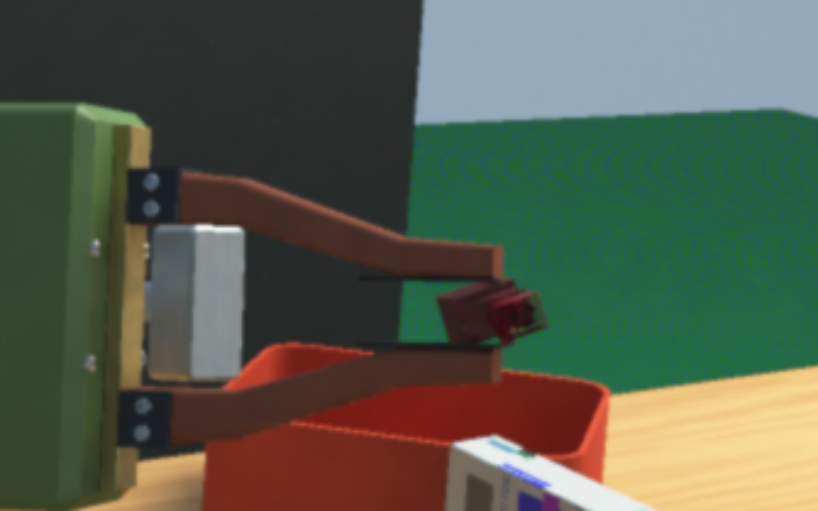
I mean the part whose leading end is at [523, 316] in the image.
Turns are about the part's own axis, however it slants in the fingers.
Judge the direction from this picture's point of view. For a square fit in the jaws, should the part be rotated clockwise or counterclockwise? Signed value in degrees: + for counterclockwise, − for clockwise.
-19.3
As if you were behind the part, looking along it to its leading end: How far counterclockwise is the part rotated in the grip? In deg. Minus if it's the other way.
-19.3
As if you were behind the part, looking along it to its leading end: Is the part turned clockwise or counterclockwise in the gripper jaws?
clockwise
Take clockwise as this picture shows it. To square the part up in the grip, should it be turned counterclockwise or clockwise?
clockwise
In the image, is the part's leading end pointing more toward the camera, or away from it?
toward
